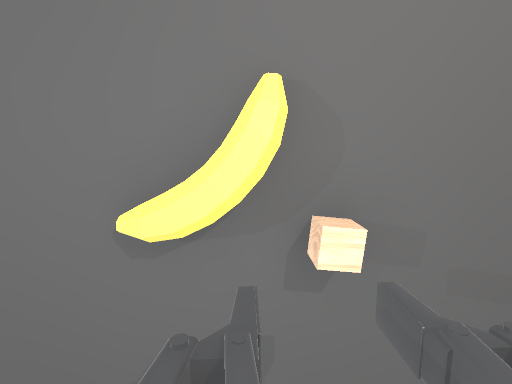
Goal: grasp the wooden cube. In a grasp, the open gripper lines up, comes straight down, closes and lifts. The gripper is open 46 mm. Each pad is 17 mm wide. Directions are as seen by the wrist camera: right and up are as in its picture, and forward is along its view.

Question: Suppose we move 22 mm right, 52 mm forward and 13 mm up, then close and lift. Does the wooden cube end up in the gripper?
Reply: Yes.

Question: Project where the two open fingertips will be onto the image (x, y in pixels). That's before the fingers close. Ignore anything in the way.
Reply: (296, 245) and (375, 243)

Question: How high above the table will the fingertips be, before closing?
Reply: 10 mm

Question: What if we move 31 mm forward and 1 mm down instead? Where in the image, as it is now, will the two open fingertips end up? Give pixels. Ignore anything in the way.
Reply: (257, 281) and (349, 278)

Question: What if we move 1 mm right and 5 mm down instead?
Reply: (260, 319) and (379, 315)

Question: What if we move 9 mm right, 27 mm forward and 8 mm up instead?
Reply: (276, 266) and (371, 264)

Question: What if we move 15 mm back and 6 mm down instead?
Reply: (257, 343) and (396, 338)

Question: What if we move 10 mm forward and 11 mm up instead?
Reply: (257, 269) and (366, 266)
